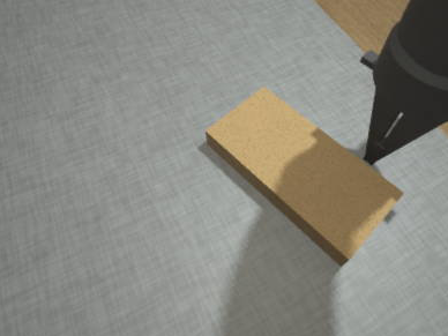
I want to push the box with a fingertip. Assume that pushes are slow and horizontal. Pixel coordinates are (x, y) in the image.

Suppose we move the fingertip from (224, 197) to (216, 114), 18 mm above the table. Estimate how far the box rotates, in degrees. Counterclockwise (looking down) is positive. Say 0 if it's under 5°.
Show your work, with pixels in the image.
In the image, it goes mostly up.
The center of mass is at (298, 166).
The push's line passes left of the center of mass.
Pushing up, left of the center of mass, turns it clockwise.
Answer: -14
